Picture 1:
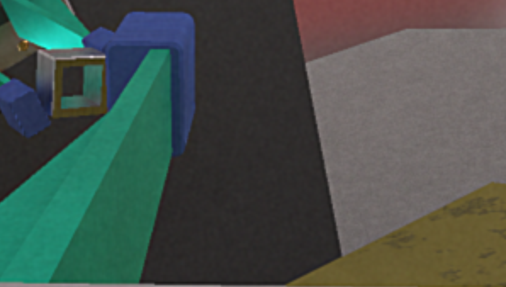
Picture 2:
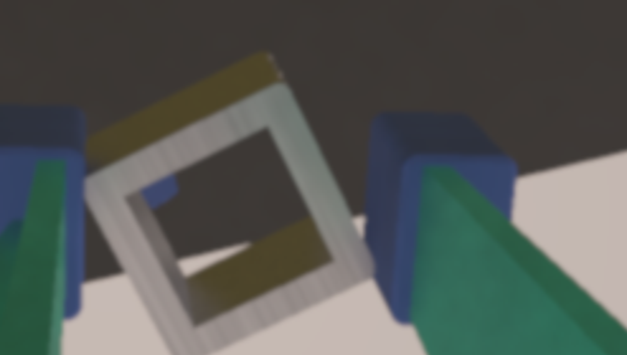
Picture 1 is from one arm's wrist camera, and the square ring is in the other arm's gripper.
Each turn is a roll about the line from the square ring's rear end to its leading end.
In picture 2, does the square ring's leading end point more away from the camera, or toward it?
away
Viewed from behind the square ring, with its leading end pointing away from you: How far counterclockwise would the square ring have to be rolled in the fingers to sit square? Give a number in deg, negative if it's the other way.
-28.4
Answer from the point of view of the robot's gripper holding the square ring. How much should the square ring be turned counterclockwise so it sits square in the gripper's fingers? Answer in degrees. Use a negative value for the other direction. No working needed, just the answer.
-28.4
